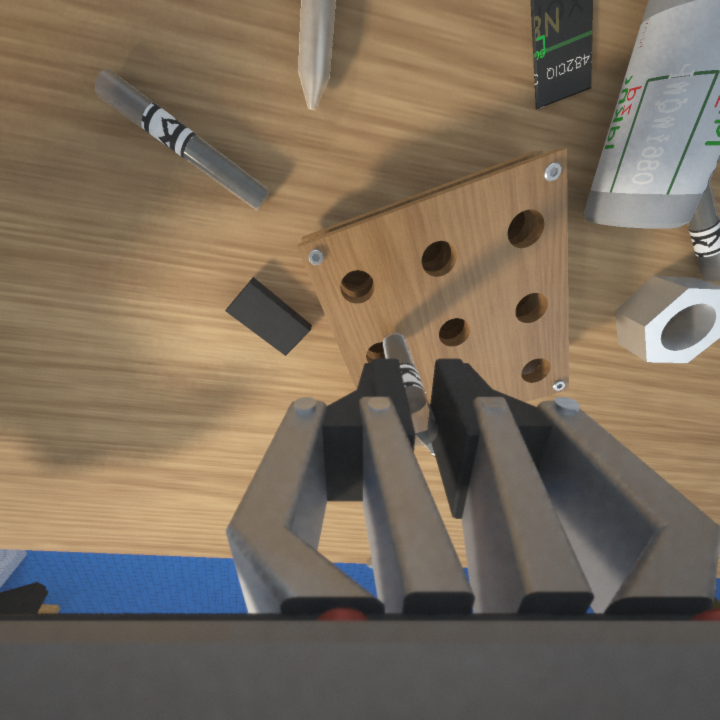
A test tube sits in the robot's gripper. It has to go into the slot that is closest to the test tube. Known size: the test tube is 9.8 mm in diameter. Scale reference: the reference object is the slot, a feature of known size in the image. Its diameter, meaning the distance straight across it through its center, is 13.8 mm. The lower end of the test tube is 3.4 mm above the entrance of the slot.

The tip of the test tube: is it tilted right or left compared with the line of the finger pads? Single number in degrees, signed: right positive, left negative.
-1

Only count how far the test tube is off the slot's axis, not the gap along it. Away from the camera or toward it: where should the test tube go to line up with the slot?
Away from it

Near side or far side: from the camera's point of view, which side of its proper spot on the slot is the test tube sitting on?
Near side

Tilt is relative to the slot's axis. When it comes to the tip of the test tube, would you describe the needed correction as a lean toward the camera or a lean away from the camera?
Toward

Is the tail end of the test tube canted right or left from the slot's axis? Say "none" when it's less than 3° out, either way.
none

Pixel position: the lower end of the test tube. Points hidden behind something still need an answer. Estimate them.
(394, 341)

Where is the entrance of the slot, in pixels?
(381, 355)

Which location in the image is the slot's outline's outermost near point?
(377, 342)

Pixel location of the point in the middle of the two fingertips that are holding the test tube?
(413, 396)

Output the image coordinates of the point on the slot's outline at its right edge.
(396, 351)

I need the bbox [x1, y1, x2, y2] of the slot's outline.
[366, 342, 396, 368]

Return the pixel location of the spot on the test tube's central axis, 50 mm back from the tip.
(412, 406)

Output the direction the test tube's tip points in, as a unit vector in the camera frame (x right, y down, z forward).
[-0.02, -0.43, 0.90]

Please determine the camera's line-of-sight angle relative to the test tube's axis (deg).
23°

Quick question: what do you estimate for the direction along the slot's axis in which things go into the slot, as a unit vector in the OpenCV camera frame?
[-0.05, -0.50, 0.86]

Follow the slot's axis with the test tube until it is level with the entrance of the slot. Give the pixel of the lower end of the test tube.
(392, 338)
